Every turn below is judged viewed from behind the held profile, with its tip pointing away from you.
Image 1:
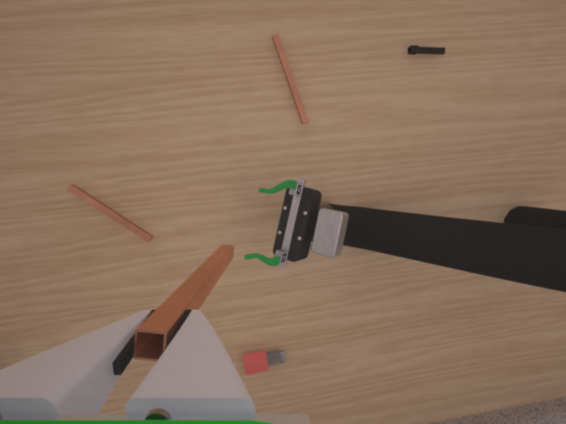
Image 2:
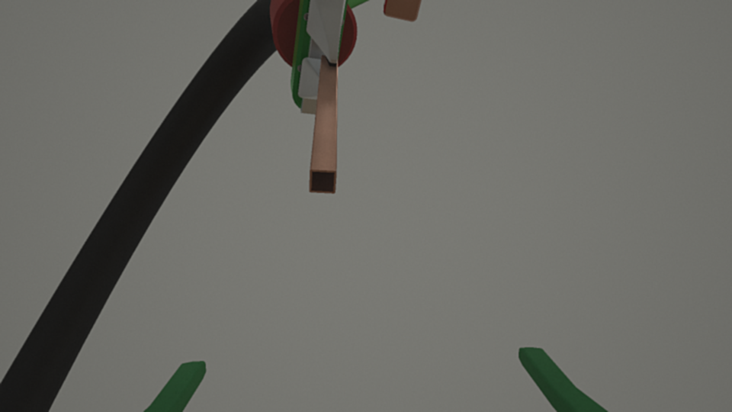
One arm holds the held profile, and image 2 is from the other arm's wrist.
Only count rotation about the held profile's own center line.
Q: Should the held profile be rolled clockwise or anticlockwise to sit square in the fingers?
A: anticlockwise
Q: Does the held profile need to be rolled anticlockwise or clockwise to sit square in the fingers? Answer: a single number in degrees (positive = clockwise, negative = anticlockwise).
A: -6
